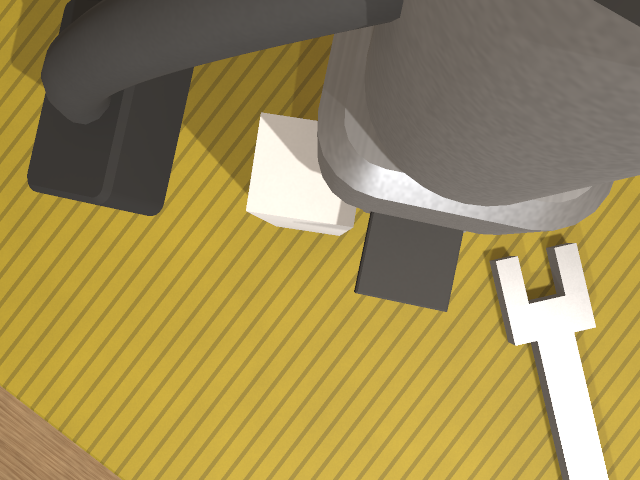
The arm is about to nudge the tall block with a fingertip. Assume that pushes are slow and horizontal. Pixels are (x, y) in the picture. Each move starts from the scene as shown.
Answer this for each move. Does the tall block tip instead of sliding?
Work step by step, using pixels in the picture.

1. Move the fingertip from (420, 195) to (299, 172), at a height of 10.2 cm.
Center of mass: (310, 189)
The push is 10.2 cm up, and the edge of the base is 1.5 cm past the center of mass.
Tipping takes table friction over about 0.1, and most tables have more.
Answer: Yes.

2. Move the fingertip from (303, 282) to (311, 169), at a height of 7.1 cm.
Center of mass: (310, 189)
The push is 7.1 cm up, and the edge of the base is 1.4 cm past the center of mass.
Tipping takes table friction over about 0.2, and most tables have more.
Answer: Yes.
